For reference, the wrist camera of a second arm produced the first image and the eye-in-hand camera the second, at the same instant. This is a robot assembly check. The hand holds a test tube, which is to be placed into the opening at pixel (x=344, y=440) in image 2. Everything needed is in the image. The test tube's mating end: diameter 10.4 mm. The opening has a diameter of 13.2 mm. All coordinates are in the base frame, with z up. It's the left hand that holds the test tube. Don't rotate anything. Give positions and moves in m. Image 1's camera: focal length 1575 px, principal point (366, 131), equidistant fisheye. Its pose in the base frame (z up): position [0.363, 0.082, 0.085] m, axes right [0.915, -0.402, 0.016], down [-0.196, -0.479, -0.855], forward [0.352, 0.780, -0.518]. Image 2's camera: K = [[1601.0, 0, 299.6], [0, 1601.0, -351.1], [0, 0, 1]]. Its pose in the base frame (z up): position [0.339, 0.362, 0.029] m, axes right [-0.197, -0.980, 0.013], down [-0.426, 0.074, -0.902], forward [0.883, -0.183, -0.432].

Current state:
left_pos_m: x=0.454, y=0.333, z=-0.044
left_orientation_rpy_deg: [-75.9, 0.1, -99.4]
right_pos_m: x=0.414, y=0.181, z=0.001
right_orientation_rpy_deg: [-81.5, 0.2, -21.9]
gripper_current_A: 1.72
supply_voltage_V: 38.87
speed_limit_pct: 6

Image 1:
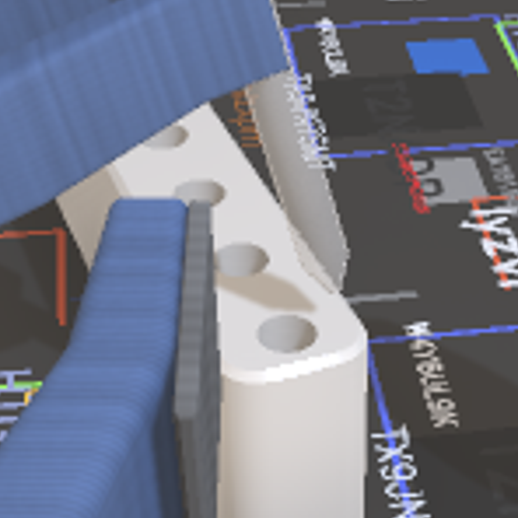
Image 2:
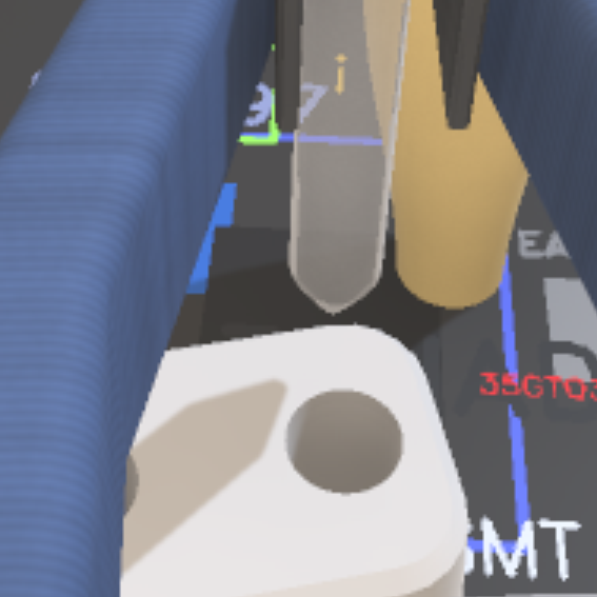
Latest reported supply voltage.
38.87 V
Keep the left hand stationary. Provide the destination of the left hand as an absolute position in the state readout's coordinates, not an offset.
x=0.454, y=0.333, z=-0.044
